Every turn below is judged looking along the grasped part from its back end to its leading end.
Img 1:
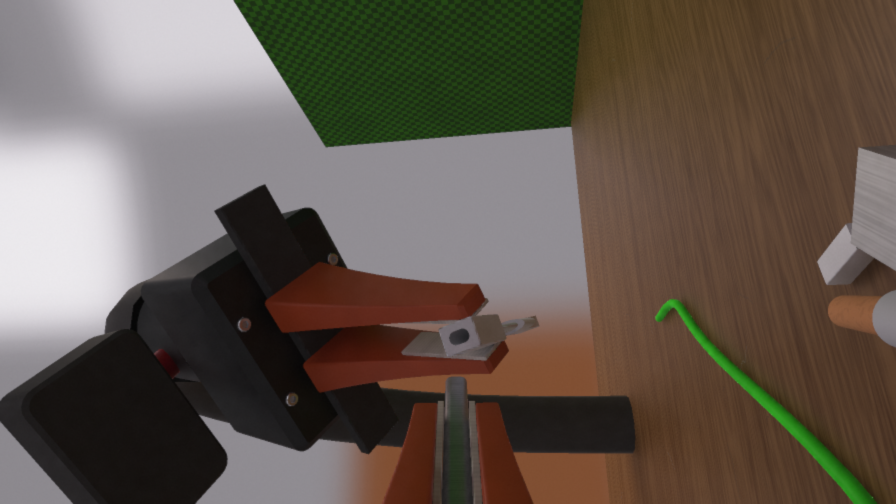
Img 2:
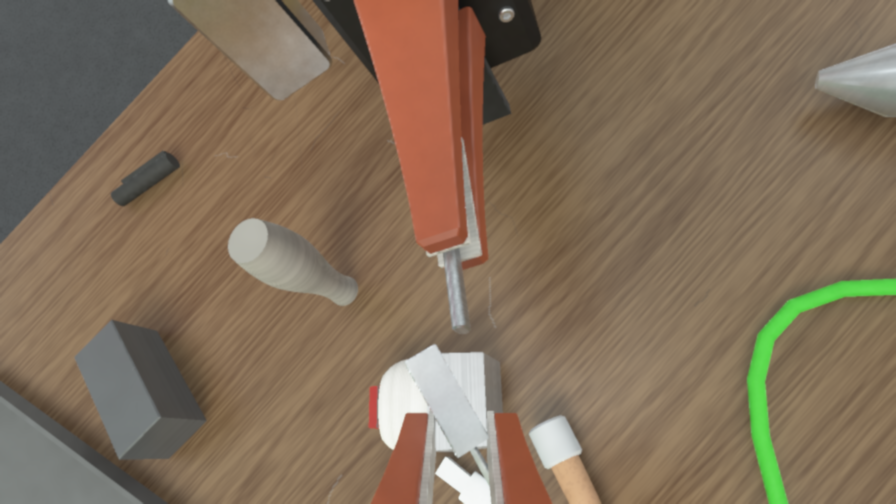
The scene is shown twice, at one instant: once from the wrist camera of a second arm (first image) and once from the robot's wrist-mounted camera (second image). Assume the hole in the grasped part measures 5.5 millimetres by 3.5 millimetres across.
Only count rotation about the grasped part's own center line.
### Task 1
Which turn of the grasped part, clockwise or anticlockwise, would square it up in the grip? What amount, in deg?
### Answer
5.2 deg anticlockwise
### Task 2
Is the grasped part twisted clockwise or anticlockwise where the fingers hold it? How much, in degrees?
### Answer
5.2 deg clockwise
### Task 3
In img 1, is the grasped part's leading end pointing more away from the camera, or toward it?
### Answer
toward
